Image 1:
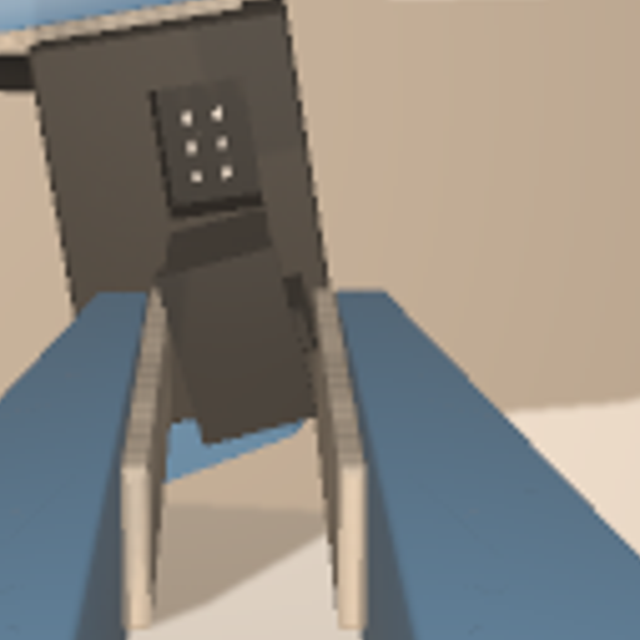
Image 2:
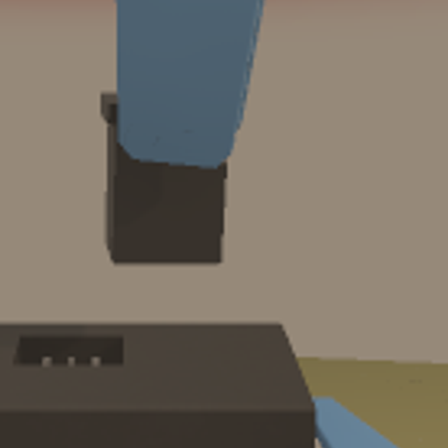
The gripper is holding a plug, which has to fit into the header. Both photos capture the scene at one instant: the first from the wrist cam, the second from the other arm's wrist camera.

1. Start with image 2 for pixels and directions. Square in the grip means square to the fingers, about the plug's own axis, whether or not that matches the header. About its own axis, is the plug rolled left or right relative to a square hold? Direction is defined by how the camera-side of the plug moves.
Right
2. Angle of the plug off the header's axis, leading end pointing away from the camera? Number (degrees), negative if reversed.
-1.1
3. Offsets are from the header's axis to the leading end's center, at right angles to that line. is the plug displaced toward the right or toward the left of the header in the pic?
toward the right
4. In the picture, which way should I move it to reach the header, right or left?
left
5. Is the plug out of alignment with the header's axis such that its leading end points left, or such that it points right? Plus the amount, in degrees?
Left, 1.8°
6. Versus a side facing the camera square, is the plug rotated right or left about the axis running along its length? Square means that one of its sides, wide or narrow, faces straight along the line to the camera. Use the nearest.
Right
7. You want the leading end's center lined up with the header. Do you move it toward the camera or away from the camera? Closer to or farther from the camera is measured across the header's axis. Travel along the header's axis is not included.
Toward
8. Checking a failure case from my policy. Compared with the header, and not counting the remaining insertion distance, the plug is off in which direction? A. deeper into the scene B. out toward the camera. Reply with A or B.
A
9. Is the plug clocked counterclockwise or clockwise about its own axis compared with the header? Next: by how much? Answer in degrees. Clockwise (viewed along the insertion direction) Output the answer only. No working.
Counterclockwise, 6.4°
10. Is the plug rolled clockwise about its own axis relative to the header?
No
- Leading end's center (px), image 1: [235, 284]
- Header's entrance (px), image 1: [206, 148]
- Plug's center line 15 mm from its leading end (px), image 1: [237, 346]
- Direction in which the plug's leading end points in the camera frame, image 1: [0.01, -0.15, 0.99]
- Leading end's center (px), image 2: [161, 255]
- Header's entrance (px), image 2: [70, 350]
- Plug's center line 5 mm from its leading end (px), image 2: [163, 205]
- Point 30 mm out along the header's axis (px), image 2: [64, 45]
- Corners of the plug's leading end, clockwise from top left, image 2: [105, 245], [207, 245], [221, 265], [112, 265]
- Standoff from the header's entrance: 10 mm
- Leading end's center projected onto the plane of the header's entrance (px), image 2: [160, 346]
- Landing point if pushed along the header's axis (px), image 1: [237, 255]
